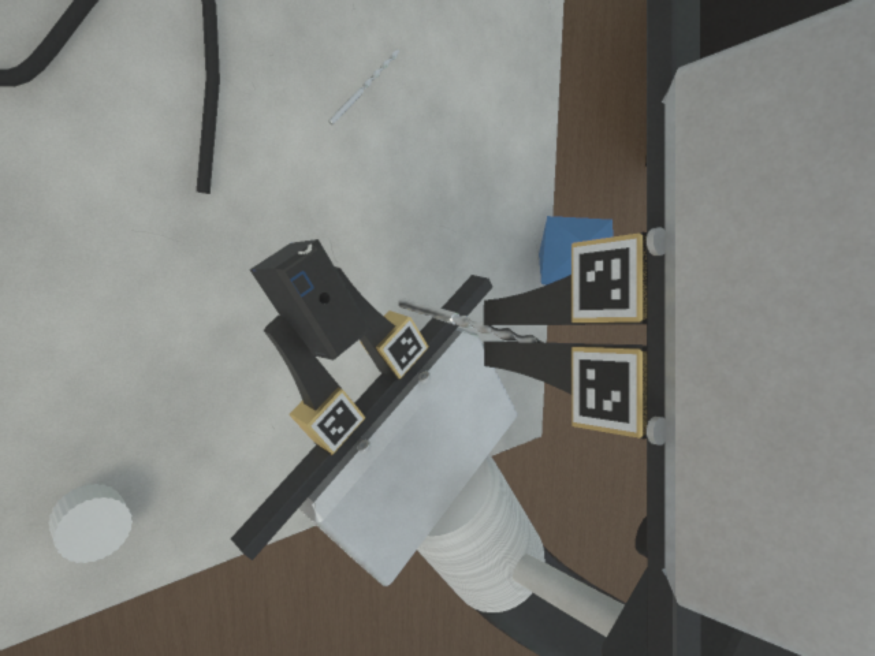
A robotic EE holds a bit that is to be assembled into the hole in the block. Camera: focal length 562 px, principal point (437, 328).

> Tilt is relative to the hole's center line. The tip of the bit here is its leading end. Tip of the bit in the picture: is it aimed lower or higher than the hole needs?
higher
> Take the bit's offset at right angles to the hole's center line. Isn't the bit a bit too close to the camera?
No
